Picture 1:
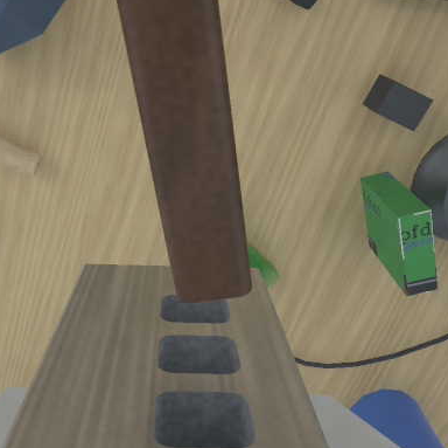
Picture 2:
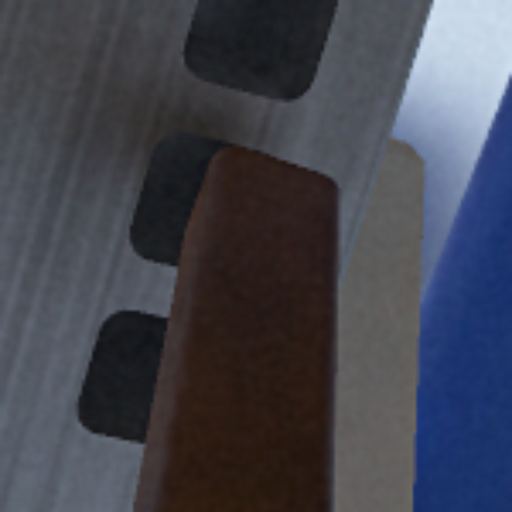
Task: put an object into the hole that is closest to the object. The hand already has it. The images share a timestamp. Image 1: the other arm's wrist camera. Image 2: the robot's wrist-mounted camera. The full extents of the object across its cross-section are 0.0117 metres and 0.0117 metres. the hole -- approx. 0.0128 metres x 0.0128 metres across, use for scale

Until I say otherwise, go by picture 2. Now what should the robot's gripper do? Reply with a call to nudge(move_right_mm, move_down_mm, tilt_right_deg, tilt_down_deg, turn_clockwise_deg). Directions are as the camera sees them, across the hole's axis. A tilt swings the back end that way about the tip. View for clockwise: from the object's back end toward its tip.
nudge(-2.9, 2.3, 15, -11, 0)
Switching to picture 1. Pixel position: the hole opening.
(198,353)
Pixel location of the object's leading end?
(213,279)
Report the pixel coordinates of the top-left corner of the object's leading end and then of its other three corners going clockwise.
(179,265), (243,256), (250,295), (180,305)
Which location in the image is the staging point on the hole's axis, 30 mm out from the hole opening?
(205,165)
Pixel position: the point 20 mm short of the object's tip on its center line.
(194,165)
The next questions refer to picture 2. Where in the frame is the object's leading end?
(261,214)
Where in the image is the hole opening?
(206,206)
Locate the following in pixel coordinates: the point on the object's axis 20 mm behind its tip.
(248,334)
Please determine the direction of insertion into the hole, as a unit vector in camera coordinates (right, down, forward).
[-0.20, -0.23, 0.95]
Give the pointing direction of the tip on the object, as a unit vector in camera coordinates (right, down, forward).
[0.06, -0.41, 0.91]
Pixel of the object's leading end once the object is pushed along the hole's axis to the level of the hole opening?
(236,180)
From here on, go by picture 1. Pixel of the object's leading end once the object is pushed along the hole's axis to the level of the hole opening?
(210,344)
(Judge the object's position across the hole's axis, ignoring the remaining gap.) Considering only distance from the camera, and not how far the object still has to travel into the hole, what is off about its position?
It is too far from the camera
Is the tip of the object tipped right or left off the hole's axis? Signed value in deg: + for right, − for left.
10
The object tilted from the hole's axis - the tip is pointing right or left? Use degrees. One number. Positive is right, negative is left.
10
